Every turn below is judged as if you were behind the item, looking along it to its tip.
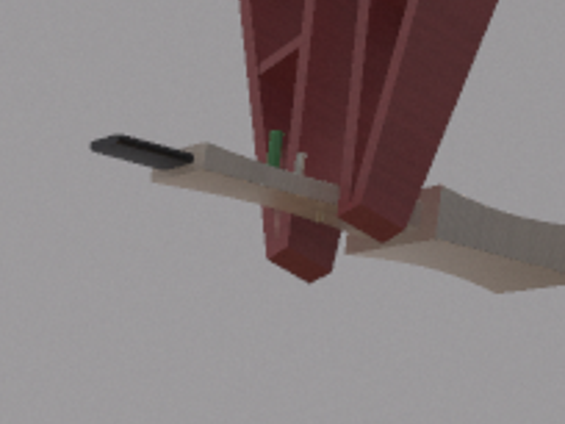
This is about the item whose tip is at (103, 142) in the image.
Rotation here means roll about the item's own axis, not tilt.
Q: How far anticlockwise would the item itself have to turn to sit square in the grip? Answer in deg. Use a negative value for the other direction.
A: -17

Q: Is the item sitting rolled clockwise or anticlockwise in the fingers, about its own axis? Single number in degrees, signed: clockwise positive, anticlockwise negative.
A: -17
